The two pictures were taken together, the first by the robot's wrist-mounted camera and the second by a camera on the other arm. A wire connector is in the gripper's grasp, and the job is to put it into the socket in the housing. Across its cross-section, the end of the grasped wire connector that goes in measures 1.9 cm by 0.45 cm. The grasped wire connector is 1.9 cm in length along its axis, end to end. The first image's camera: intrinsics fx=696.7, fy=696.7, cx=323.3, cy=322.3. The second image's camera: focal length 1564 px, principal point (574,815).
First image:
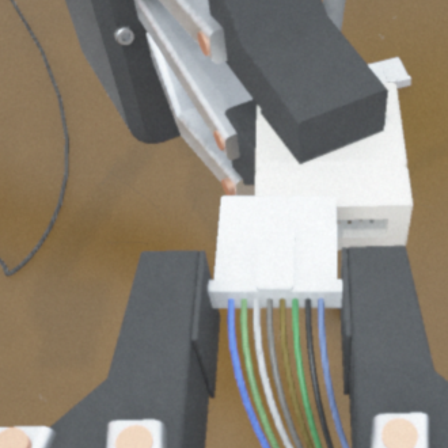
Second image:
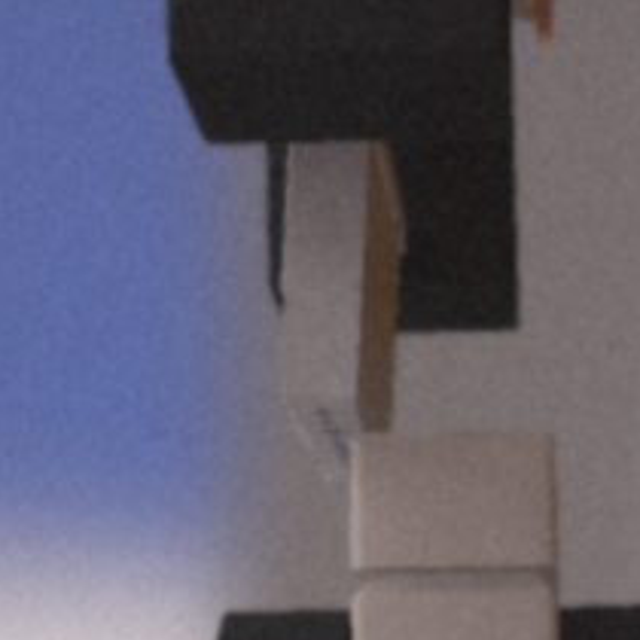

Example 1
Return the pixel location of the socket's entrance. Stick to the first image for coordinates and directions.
(333,229)

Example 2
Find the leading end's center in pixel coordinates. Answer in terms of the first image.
(279,203)

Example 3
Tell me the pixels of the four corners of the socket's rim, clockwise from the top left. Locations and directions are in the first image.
(278,221), (388,218), (386,236), (279,239)

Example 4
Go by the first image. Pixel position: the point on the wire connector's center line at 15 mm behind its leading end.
(276,278)

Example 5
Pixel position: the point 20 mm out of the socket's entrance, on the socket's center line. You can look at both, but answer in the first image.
(338,322)

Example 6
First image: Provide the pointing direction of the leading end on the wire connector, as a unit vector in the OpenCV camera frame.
[0.00, -0.87, 0.49]

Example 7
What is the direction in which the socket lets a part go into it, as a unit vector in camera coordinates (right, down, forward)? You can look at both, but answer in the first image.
[-0.04, -0.84, 0.54]

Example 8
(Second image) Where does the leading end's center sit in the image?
(339,444)

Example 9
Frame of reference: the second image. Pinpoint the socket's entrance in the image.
(466,491)

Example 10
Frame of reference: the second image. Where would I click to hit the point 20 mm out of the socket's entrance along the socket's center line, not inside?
(462,218)

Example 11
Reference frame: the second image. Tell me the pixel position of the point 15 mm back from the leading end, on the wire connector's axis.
(350,217)

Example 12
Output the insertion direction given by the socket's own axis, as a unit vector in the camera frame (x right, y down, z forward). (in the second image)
[0.02, 1.00, -0.07]

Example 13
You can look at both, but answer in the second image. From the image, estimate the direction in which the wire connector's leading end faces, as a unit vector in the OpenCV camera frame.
[-0.04, 1.00, -0.04]

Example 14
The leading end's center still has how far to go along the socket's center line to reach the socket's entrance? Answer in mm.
1 mm

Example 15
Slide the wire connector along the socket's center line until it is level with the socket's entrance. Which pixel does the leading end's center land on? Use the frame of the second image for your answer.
(339,453)

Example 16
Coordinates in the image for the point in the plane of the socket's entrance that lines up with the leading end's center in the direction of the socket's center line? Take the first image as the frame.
(279,200)

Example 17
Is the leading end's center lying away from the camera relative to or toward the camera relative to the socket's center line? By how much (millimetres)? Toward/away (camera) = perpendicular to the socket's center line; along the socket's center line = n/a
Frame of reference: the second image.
Toward, 8 mm

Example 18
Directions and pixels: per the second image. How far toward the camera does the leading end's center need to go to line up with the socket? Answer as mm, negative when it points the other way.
-8

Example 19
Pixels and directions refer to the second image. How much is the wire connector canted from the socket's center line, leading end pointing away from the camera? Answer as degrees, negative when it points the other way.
2

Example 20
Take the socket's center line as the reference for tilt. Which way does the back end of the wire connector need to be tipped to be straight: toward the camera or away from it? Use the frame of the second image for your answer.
The back end needs to be tipped away from the camera.

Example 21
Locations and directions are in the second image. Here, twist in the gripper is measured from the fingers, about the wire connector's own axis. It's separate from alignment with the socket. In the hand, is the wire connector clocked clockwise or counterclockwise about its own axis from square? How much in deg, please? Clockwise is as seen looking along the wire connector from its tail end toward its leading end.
0 deg

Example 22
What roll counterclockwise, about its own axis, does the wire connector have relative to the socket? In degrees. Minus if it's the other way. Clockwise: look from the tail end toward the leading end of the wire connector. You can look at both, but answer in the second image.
1

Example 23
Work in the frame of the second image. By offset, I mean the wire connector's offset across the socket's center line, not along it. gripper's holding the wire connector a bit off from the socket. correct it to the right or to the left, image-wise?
to the right

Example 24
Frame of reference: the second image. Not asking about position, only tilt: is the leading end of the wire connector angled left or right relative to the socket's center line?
Left

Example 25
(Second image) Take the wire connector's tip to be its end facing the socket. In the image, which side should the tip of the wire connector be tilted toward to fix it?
Right

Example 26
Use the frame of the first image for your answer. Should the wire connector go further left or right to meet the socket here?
right

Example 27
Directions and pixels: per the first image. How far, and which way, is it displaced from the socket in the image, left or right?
9 mm left
